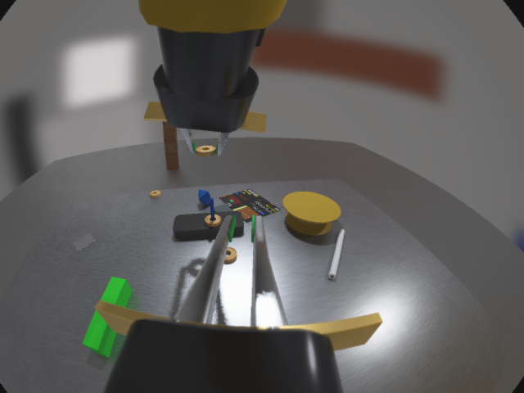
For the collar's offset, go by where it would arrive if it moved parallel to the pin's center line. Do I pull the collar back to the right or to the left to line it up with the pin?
right
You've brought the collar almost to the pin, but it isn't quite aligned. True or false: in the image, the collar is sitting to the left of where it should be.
True
